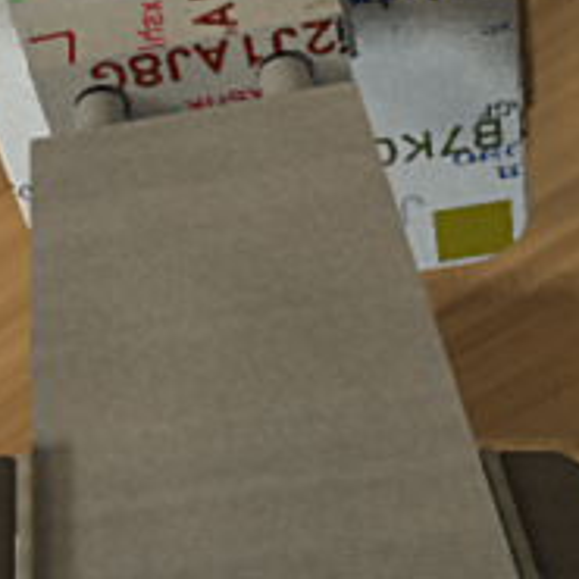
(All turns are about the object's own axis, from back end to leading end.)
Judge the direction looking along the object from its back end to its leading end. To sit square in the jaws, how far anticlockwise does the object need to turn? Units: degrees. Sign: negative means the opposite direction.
-13
